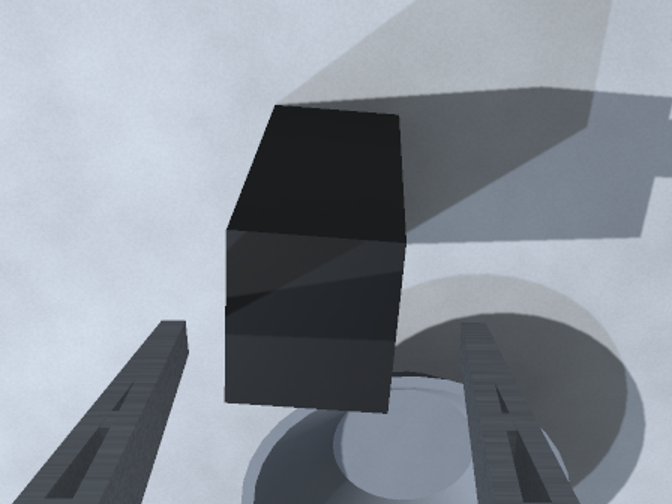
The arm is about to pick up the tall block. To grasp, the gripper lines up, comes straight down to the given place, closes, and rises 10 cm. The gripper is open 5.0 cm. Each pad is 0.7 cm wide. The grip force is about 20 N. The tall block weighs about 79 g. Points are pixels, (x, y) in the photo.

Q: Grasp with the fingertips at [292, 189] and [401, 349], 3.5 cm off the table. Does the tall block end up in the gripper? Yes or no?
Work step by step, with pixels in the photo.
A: Way in: a finger hits the tall block at [277, 240].
Answer: No
